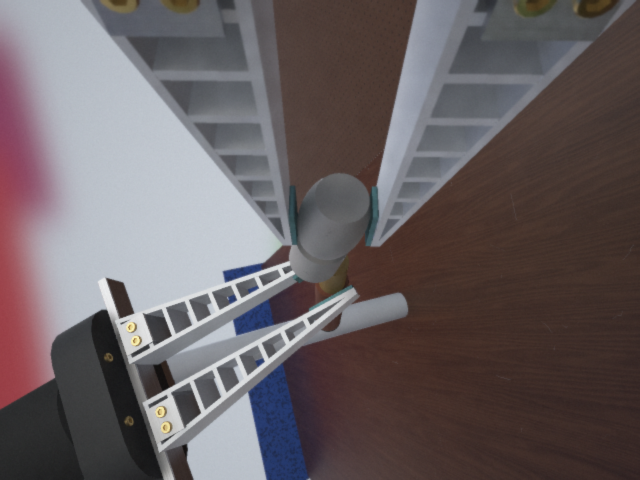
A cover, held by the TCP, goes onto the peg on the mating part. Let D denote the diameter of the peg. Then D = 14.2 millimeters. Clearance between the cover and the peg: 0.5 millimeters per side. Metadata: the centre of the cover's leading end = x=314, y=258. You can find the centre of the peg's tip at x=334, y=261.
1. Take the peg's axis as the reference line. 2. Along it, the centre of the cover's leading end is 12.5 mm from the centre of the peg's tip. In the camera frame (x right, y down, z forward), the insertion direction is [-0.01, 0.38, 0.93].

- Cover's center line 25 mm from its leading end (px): x=323, y=237
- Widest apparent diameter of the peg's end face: 30 px
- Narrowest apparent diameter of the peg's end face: 28 px
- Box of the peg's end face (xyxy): [319, 247, 348, 275]
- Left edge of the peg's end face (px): x=319, y=260
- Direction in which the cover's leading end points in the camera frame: [-0.16, 0.36, 0.92]
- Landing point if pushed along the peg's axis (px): x=314, y=267
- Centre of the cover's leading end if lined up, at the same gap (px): x=335, y=252
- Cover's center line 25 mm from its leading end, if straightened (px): x=313, y=236

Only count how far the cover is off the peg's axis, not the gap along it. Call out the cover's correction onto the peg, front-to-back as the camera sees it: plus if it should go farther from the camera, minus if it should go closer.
+3.5 mm

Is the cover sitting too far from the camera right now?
No

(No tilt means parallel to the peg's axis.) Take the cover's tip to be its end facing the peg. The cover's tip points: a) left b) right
a

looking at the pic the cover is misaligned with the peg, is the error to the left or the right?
to the left

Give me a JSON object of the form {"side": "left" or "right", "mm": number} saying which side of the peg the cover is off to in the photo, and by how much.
{"side": "left", "mm": 9.1}
